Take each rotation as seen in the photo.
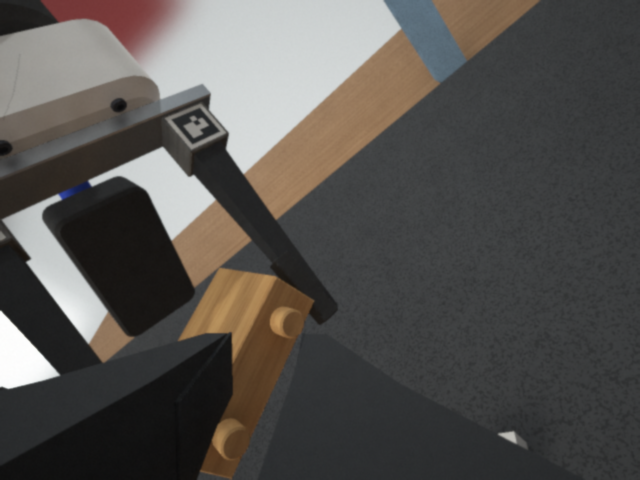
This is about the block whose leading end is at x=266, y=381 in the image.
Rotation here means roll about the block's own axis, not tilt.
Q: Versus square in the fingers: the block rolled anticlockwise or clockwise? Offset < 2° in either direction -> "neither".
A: anticlockwise
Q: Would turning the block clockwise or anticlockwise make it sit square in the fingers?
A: clockwise
